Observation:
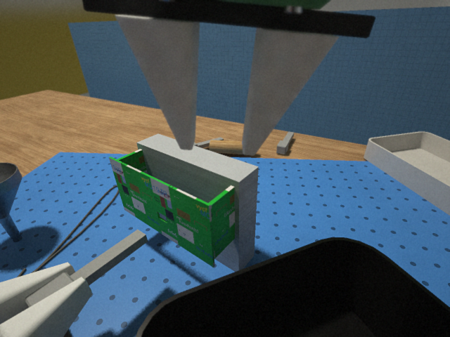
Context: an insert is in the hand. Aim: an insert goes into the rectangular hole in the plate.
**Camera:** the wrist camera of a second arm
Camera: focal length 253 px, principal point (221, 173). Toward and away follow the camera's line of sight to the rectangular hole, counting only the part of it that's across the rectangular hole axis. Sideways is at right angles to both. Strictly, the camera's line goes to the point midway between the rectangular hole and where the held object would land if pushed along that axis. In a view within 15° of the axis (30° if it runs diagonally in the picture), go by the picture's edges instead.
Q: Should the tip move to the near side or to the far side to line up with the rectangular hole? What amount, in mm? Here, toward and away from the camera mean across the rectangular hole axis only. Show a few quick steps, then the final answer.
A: Tip at (142, 235), rectangular hole at (162, 217)
Gap along the axis ≈ 18.7 mm
Pushed straight in, it lands at (162, 221)
Its miss has a component of 2.3 px to the far side
Scale that way ≈ 0.56 px/mm
Offset = 2.3 / 0.56 = 4.1 mm
So: 4.1 mm to the near side

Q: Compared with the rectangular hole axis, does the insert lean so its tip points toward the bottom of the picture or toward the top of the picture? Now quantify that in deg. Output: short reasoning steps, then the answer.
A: Tip at (142, 235)
30 mm back along its center line: (105, 261)
If it were straight, that would be at (105, 261)
The difference has a component of 0.0 px toward the top of the picture
At about 1.5 px/mm, that's 0.0 / 1.5 = 0.0 mm
Its rear end leans asin(0.0 / 30) = 0° that way
So: 0°

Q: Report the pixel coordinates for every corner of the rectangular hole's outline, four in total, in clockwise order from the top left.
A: (156, 211), (165, 216), (167, 223), (158, 218)

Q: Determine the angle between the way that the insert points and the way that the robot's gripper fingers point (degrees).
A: 0
